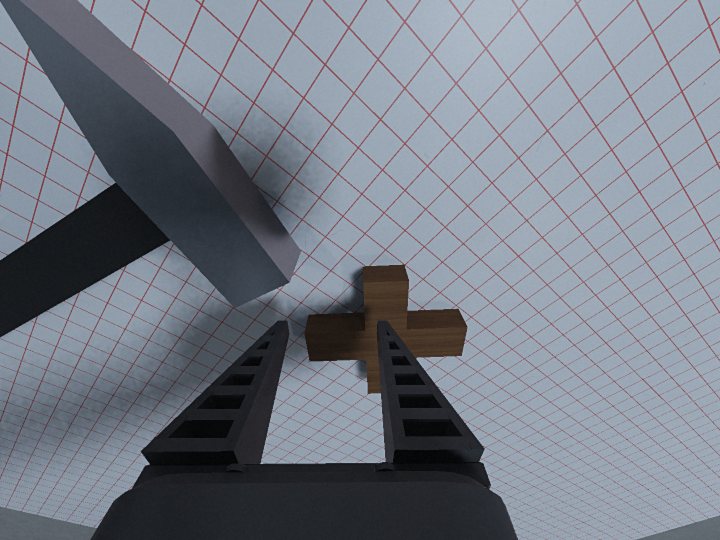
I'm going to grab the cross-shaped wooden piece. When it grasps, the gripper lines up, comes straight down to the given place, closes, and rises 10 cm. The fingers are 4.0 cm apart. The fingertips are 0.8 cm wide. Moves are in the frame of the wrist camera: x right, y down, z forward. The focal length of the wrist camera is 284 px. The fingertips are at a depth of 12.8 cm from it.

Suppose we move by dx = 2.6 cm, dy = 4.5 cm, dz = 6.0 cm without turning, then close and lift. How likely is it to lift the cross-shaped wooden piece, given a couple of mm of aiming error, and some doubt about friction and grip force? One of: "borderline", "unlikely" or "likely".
likely
